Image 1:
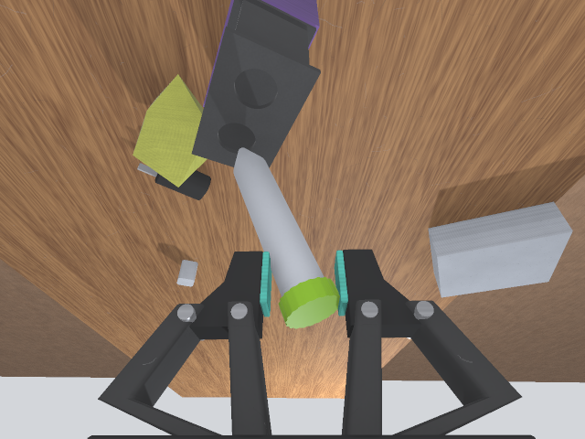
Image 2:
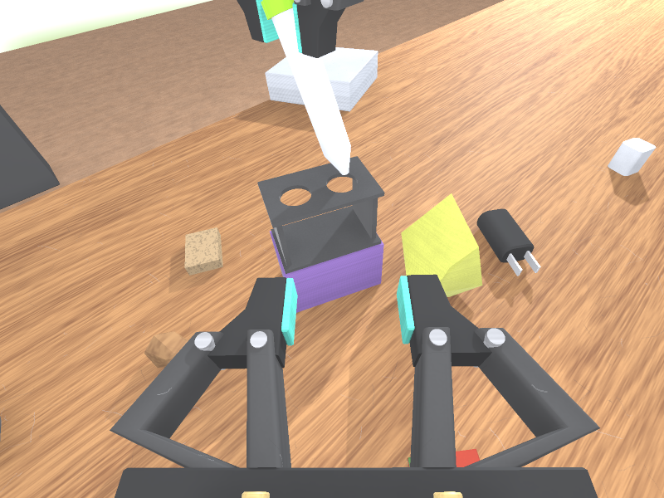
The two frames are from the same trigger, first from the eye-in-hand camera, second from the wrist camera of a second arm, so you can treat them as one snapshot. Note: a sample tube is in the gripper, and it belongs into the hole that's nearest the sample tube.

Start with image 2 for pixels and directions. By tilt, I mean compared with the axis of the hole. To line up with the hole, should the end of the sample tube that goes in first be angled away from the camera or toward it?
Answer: away

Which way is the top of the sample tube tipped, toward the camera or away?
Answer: away

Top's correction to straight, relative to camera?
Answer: 14° toward the camera.

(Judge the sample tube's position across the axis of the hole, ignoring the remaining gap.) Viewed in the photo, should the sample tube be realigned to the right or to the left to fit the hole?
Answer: Left

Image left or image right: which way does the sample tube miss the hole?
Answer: Image right

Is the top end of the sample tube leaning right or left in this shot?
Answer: Left.

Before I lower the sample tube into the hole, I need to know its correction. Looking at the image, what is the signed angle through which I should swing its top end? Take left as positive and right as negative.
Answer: -16°

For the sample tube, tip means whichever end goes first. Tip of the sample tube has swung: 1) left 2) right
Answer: 2

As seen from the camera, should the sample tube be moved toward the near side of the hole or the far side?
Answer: near

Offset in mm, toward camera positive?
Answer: -5 mm
